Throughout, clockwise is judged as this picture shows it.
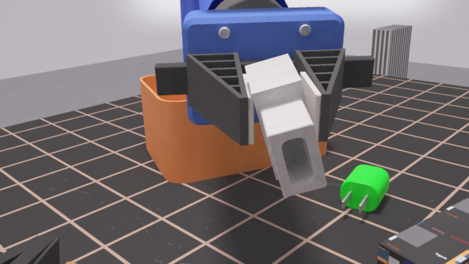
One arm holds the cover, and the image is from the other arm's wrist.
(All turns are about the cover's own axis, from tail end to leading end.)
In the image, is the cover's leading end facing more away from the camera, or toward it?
Toward
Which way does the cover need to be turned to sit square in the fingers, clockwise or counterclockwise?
Clockwise
